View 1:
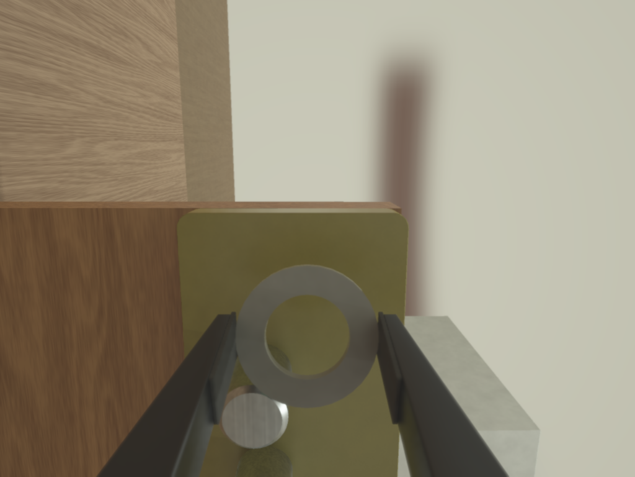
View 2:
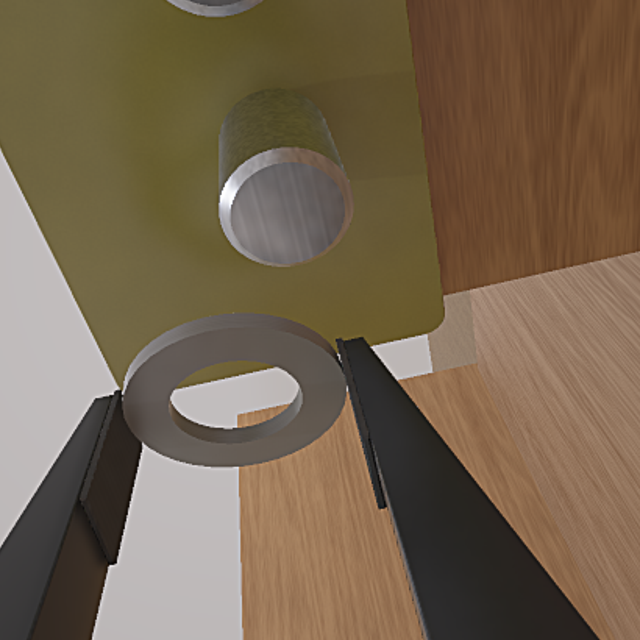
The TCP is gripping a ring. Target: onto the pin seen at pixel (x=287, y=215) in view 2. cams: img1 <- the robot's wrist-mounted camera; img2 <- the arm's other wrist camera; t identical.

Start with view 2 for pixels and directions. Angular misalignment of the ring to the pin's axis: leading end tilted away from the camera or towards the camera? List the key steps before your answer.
If it were straight, the ring would be seen about 44° from end-on
It's seen about 52° from end-on
Its rear end leans 52 - 44 = 8° away from the camera, so its leading end points towards the camera
Final answer: Towards
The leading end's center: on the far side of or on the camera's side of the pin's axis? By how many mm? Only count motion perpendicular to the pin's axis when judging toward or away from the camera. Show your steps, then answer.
View 2: leading end at (234, 389), pin at (287, 215)
View 1: leading end at (307, 334), pin at (252, 420)
Let g be the gap along the axis, d the offset away from view 2's camera, and s the offset to the right in view 2
s ≈ -13.5 mm
In view 2 it looks 33.8 mm out along the axis: 0.49 g + 0.87 d + 0.1 s = 33.8
In view 1 it looks -28.6 mm out along the axis: 0.57 g - 0.82 d + 0.04 s = -28.6
Solving: g = 4.9 mm, d = 37.6 mm
Final answer: Far side, 37.6 mm
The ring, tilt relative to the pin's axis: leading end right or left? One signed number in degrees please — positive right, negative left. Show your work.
Leading end at (234, 389)
10 mm back along its center line: (238, 429)
If it were straight, that would be at (235, 425)
The difference has a component of 1.9 px right
At about 5.06 px/mm, that's 1.9 / 5.06 = 0.4 mm
Its rear end leans asin(0.4 / 10) = 2° that way, so its leading end points left
Final answer: -2
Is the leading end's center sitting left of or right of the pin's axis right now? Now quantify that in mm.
Left, 13.5 mm
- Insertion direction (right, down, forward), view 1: [-0.02, -0.19, 0.98]
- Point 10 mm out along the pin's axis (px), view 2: (292, 242)
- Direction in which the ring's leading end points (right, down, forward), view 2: [-0.09, -0.64, 0.76]
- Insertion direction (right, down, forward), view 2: [-0.04, -0.52, 0.85]
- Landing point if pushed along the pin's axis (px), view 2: (234, 373)
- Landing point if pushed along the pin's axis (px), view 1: (307, 328)
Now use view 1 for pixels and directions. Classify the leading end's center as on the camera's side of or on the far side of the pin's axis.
Camera's side
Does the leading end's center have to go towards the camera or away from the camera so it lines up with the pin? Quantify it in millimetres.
Away, 37.2 mm
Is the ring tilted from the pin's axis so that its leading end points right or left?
Right
